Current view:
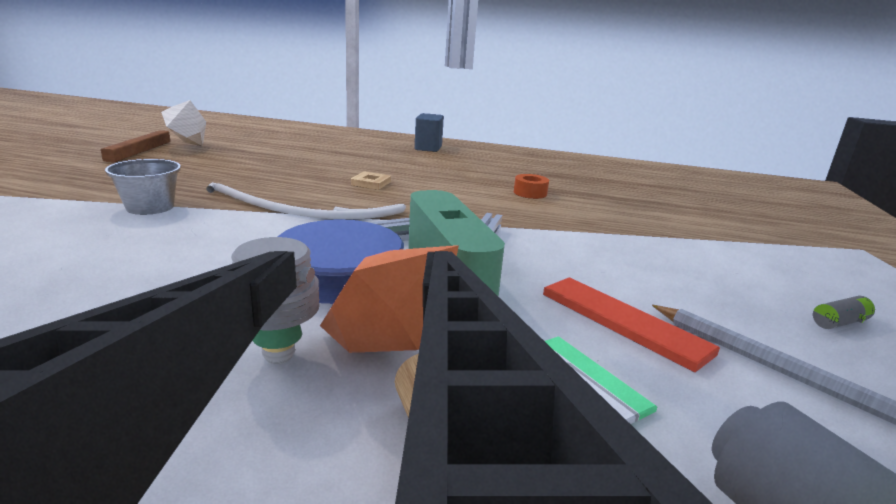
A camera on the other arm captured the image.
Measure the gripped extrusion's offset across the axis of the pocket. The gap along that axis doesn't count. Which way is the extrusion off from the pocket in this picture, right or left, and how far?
Left, 2 mm
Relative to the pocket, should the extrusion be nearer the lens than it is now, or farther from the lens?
Nearer
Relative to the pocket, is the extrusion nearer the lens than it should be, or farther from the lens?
Farther
